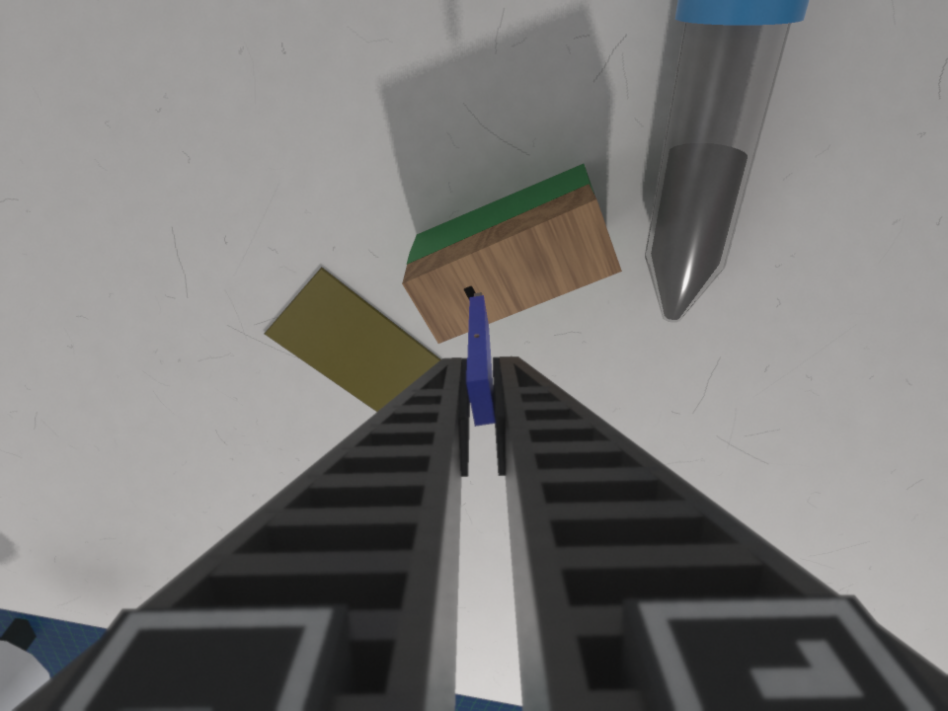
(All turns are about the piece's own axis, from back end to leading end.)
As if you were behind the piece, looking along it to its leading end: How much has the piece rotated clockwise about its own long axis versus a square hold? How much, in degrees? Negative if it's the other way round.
-7.8
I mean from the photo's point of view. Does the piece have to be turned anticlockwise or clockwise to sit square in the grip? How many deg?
7.8° clockwise
